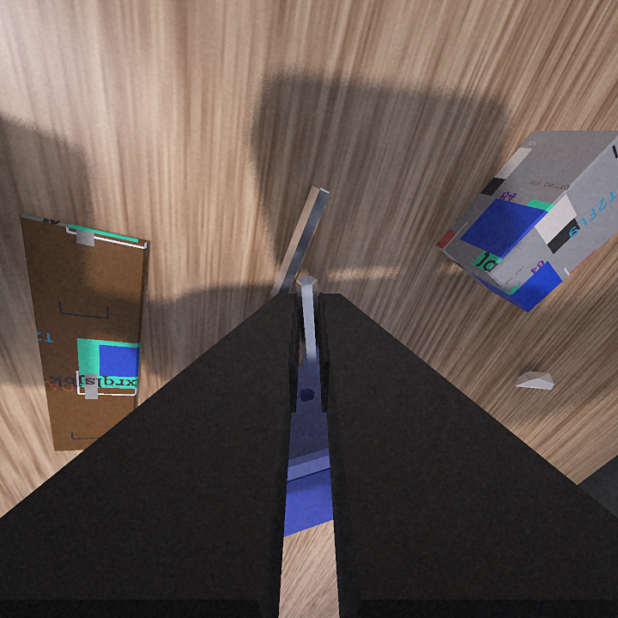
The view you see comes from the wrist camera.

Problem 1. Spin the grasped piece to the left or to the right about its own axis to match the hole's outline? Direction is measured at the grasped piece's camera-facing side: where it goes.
right
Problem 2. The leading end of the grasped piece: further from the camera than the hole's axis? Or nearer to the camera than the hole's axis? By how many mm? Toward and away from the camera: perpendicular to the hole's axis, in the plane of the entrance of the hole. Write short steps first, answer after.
Tip at (312, 370), hole at (306, 394)
Gap along the axis ≈ 10.0 mm
Pushed straight in, it lands at (314, 389)
Its miss has a component of 3.9 px further from the camera
Scale that way ≈ 2.26 px/mm
Offset = 3.9 / 2.26 = 1.7 mm
Answer: 1.7 mm further
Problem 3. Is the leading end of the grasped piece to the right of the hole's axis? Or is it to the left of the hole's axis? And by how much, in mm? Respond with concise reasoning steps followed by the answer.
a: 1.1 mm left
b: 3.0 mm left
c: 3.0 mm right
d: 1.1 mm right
Tip at (312, 370), hole at (306, 394)
Gap along the axis ≈ 10.0 mm
Pushed straight in, it lands at (314, 389)
Its miss has a component of 8.3 px to the right
Scale that way ≈ 2.76 px/mm
Offset = 8.3 / 2.76 = 3.0 mm
Answer: c
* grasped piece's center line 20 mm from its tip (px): (309, 323)
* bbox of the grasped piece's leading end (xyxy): [304, 364, 320, 376]
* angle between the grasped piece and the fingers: 85°
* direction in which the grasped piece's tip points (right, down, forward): [0.06, 0.83, 0.55]
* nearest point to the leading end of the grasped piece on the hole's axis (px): (304, 374)
